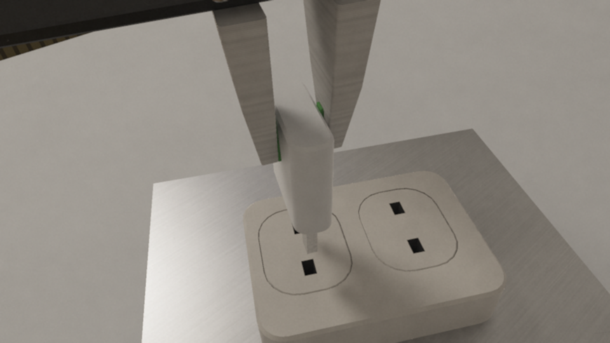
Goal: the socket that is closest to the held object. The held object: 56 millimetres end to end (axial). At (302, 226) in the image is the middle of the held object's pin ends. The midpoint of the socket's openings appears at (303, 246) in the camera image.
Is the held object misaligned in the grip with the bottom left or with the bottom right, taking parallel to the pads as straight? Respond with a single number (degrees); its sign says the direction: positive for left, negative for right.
3

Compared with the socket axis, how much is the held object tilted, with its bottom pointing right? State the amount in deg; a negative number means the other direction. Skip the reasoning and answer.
-2

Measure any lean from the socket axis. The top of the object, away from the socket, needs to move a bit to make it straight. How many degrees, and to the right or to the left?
2° to the left

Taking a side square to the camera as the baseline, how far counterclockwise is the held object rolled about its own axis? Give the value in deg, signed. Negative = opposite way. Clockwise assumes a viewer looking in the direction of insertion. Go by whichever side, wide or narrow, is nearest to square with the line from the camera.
14

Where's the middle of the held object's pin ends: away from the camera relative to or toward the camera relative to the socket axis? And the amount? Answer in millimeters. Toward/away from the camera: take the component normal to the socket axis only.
toward, 2 mm

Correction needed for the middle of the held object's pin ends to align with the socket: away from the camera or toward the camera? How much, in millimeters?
away, 2 mm
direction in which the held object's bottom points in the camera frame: [0.02, 0.74, 0.67]
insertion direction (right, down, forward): [0.05, 0.74, 0.67]
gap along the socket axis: 15 mm
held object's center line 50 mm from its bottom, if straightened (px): (294, 125)
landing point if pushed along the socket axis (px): (304, 249)
